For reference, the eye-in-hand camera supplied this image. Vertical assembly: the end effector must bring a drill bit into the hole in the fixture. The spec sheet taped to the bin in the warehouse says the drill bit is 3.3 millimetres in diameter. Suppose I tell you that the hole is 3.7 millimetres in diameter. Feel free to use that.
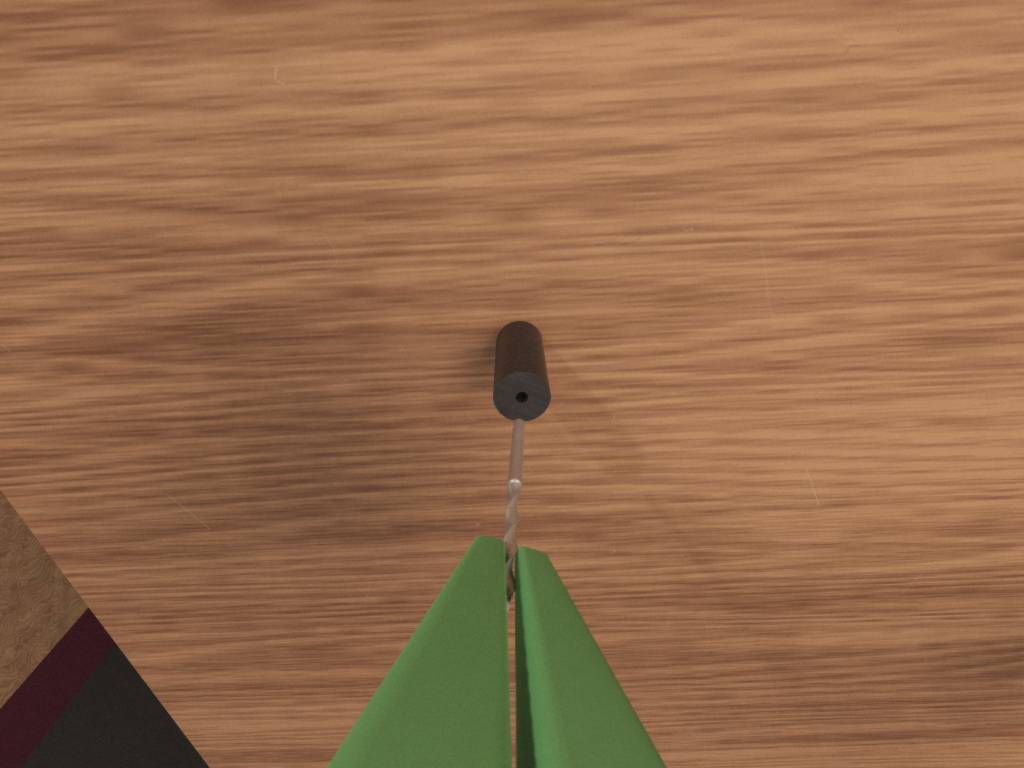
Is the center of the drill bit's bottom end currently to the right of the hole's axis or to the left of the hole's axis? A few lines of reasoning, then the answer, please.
Leading end at (519, 422), hole at (521, 397)
Gap along the axis ≈ 11.0 mm
Pushed straight in, it lands at (518, 402)
Its miss has a component of 3.7 px to the left
Scale that way ≈ 3.36 px/mm
Offset = 3.7 / 3.36 = 1.1 mm
=> left
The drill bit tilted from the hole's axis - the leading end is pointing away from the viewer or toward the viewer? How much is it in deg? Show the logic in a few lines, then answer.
If it were straight, the drill bit would be seen about 34° from end-on
It's seen about 36° from end-on
Its tail end leans 36 - 34 = 2° away from the viewer, so its leading end points toward the viewer
=> 2 degrees toward
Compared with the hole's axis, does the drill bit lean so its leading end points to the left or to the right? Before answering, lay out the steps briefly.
Leading end at (519, 422)
50 mm back along its center line: (507, 581)
If it were straight, that would be at (524, 573)
The difference has a component of 16.9 px to the left
At about 5.39 px/mm, that's 16.9 / 5.39 = 3.1 mm
Its tail end leans asin(3.1 / 50) = 4° that way, so its leading end points to the right
=> right
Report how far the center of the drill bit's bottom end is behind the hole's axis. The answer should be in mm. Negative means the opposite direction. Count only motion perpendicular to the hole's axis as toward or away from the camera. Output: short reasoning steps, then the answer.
Leading end at (519, 422), hole at (521, 397)
Gap along the axis ≈ 11.0 mm
Pushed straight in, it lands at (518, 402)
Its miss has a component of 4.9 px away from the viewer
Scale that way ≈ 2.89 px/mm
Offset = 4.9 / 2.89 = 1.7 mm
=> 1.7
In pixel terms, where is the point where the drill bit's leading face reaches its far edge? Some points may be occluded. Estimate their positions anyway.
(519, 427)
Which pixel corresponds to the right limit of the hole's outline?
(528, 397)
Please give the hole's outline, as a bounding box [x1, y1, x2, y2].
[515, 391, 528, 402]
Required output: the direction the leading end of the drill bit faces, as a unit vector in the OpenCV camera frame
[0.06, -0.52, 0.85]
